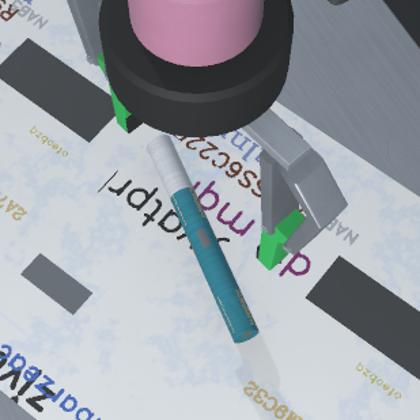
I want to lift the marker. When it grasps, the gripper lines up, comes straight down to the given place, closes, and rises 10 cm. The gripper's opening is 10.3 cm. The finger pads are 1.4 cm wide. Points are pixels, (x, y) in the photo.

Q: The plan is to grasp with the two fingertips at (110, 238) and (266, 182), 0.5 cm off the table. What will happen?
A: It's held firmly, and lifts cleanly.
